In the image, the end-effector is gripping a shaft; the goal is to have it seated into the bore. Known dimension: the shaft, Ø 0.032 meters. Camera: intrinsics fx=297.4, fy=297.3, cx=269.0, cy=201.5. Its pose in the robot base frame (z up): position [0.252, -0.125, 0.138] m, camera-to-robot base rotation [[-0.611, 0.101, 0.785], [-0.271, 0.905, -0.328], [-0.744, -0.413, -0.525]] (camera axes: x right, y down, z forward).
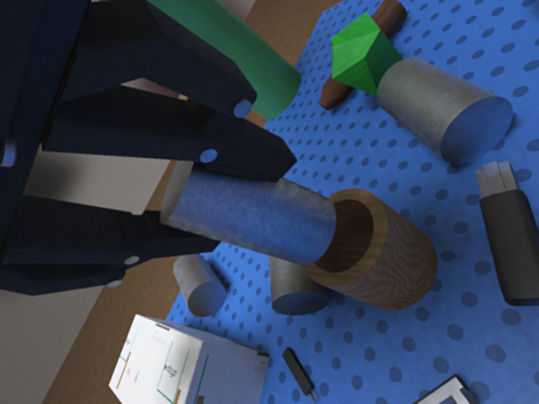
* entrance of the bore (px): (338, 234)
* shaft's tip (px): (309, 229)
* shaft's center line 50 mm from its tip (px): (204, 189)
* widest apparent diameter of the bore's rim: 78 px
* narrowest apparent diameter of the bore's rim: 58 px
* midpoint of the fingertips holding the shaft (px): (243, 199)
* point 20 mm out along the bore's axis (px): (307, 216)
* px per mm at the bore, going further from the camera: 1.7
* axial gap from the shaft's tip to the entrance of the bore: 9.0 mm
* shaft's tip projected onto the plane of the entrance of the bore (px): (322, 236)
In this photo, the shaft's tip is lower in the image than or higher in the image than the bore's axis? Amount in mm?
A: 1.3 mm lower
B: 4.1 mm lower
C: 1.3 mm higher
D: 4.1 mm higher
B
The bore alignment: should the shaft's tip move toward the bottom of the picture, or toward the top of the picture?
up
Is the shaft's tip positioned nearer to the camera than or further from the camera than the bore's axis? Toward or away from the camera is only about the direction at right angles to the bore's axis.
further
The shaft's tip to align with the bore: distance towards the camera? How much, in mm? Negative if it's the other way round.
7.9
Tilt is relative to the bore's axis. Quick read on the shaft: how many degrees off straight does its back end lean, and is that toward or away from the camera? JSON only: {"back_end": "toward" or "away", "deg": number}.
{"back_end": "away", "deg": 4}
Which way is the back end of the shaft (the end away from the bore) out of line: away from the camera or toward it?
Away from the camera
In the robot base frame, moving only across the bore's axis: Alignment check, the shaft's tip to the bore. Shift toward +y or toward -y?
-y
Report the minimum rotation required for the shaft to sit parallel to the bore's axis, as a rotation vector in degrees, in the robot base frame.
[4, -6, 0]
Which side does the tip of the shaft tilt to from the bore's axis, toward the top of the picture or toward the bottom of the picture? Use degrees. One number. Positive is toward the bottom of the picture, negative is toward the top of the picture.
-6
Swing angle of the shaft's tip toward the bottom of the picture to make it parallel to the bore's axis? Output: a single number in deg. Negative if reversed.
6
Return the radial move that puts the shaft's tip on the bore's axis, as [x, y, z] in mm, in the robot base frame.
[-8.9, -0.8, 0.0]
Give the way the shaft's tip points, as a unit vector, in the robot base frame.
[-0.11, -0.08, -0.99]
